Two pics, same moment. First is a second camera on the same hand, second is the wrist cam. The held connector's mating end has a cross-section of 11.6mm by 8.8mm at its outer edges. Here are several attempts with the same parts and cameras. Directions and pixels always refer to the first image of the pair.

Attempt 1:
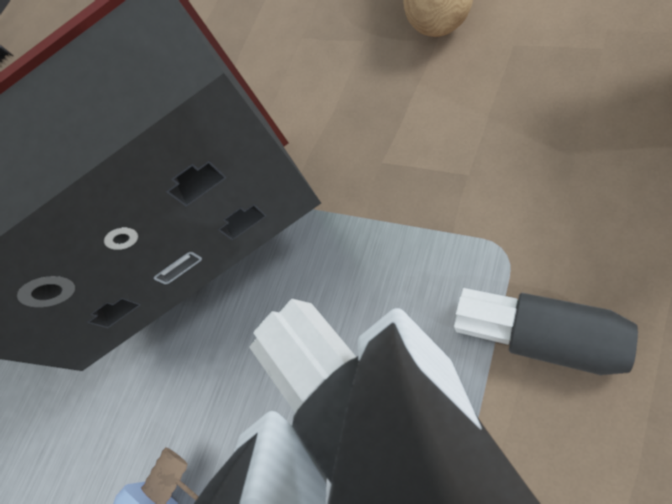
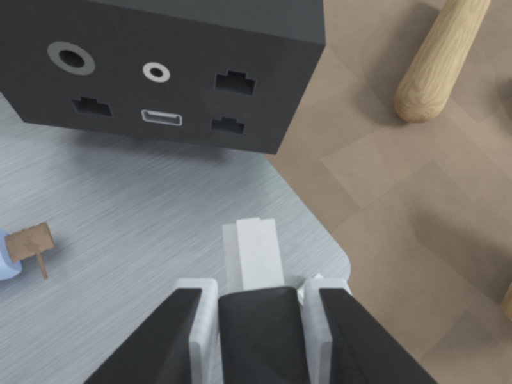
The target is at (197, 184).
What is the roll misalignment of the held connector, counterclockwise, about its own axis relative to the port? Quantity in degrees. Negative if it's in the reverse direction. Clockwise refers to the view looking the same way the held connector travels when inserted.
11

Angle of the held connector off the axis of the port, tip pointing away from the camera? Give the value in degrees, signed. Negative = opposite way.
3

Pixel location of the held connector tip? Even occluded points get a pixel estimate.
(280, 323)

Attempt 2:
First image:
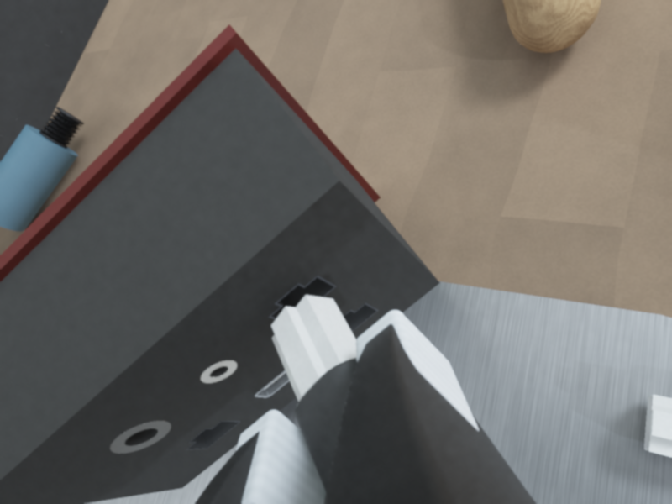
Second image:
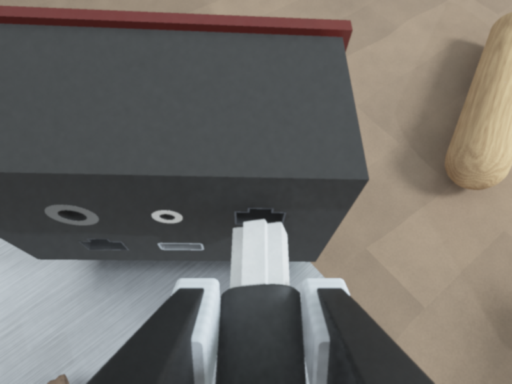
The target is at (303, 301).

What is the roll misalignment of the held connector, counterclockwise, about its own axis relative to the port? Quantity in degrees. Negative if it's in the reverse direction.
18

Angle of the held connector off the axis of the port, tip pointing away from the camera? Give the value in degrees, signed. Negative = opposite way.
5

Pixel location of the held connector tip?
(301, 317)

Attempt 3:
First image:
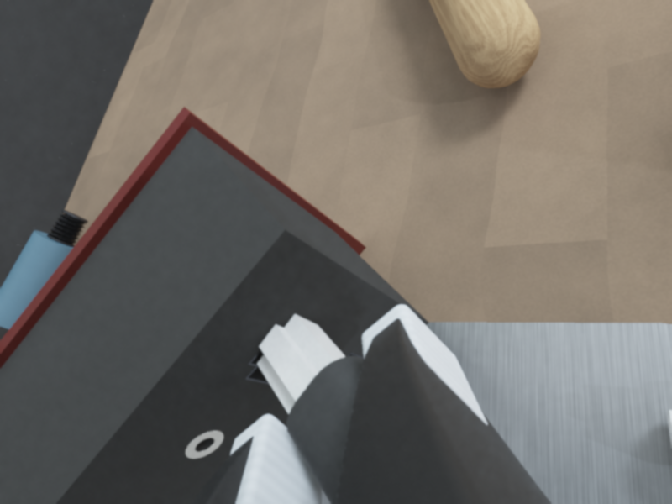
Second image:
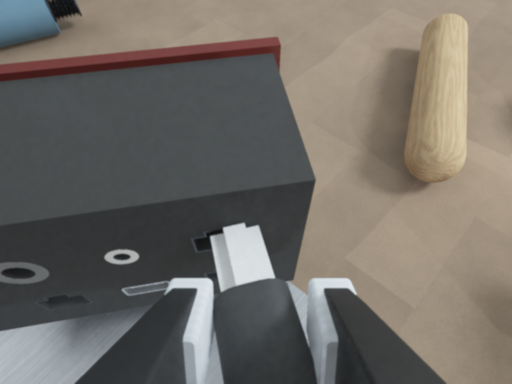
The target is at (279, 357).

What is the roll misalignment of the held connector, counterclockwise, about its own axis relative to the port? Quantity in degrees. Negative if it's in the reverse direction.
0

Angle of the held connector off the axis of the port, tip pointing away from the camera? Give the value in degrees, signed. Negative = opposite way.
8

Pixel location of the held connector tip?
(287, 343)

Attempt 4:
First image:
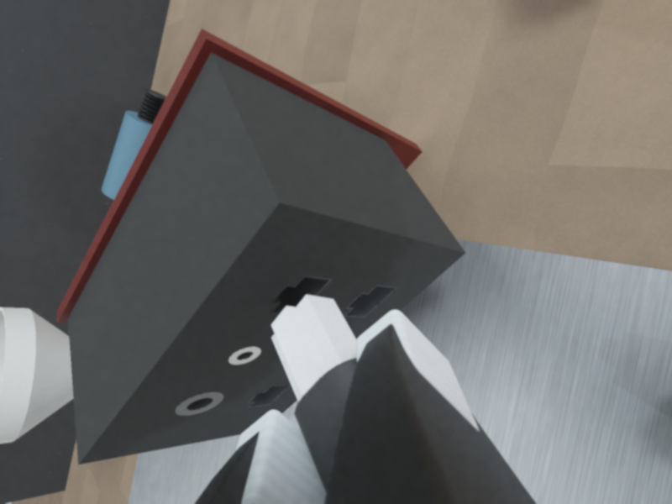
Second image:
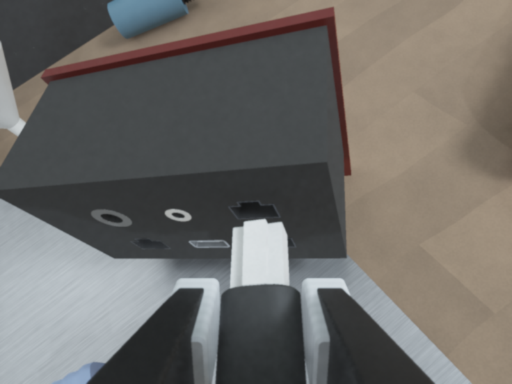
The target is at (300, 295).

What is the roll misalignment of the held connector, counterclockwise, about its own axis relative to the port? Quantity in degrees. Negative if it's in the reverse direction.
-2

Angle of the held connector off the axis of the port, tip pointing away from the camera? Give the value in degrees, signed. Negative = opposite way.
6

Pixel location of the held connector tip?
(302, 317)
